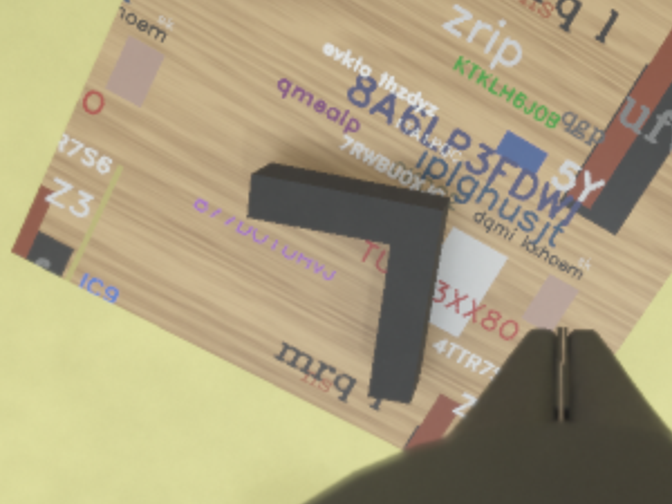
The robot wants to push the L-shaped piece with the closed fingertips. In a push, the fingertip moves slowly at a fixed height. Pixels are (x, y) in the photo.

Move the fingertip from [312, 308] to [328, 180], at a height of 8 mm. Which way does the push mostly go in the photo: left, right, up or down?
up

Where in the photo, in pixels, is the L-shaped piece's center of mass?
[378, 261]

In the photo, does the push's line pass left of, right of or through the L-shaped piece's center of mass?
Left of it

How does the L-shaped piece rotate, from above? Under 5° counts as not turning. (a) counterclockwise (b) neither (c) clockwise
c
